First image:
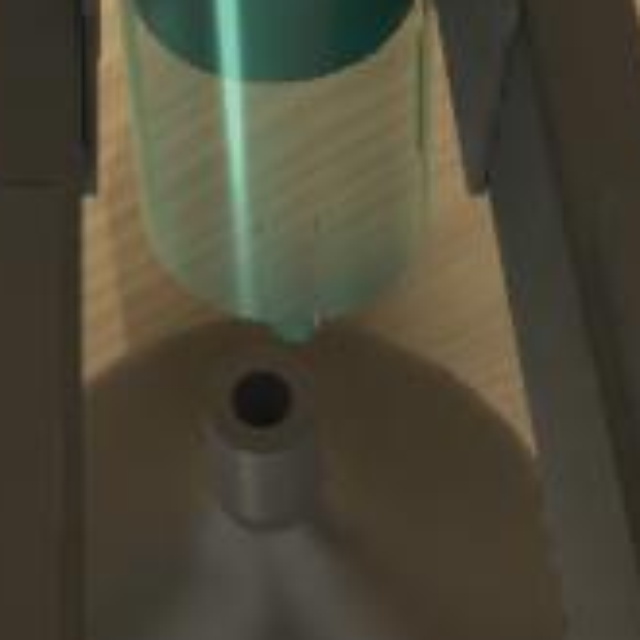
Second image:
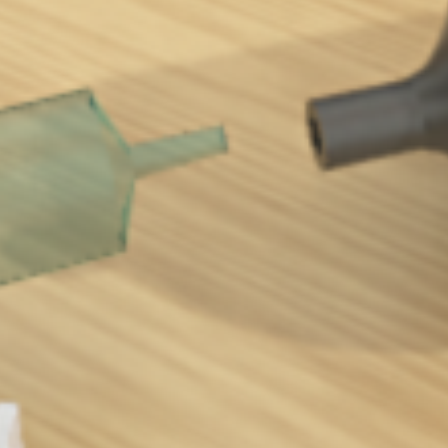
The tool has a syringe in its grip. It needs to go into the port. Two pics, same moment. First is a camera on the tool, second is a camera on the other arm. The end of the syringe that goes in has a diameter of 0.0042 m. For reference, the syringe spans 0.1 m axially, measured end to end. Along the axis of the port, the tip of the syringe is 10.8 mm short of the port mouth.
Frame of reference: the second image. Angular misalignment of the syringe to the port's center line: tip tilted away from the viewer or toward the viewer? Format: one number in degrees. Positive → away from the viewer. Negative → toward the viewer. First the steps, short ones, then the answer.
If it were straight, the syringe would be seen about 81° from end-on
It's seen about 83° from end-on
Its back end leans 83 - 81 = 2° away from the viewer, so its tip points toward the viewer
Final answer: -2
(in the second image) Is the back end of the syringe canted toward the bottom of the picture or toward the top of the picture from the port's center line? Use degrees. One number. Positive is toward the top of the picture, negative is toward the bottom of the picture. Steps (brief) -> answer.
Tip at (224,138)
20 mm back along its center line: (60,180)
If it were straight, that would be at (59,173)
The difference has a component of 6.8 px toward the bottom of the picture
At about 8.6 px/mm, that's 6.8 / 8.6 = 0.8 mm
Its back end leans asin(0.8 / 20) = 2° that way, so its tip points toward the top of the picture
Final answer: -2
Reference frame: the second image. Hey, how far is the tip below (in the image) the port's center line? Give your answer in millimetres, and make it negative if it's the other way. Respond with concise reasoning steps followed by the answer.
Tip at (224,138), port at (315,135)
Gap along the axis ≈ 10.8 mm
Pushed straight in, it lands at (309,119)
Its miss has a component of 16.6 px toward the top of the picture
Scale that way ≈ 8.32 px/mm
Offset = 16.6 / 8.32 = 2.0 mm
Final answer: -2.0
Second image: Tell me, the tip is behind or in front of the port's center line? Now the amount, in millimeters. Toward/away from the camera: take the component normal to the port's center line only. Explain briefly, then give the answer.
The second image: tip at (224,138), port at (315,135)
The first image: tip at (294,321), port at (262,398)
Let g be the gap along the axis, d the offset away from the second image's camera, and s the offset downward in the second image
s ≈ -2.0 mm
In the second image it looks 10.9 mm out along the axis: 0.98 g + 0.21 d = 10.9
In the first image it looks 2.8 mm across the axis (right is positive): 0.72 d - 0.69 s = 2.8
Solving: g = 10.7 mm, d = 2.0 mm
Final answer: Behind, 2.0 mm
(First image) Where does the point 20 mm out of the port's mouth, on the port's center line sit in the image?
(250,251)
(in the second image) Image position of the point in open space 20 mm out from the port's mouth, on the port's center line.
(154,170)
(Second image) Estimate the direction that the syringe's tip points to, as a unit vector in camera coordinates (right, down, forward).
[0.95, -0.21, 0.22]
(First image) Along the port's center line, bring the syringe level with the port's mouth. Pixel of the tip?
(298,398)
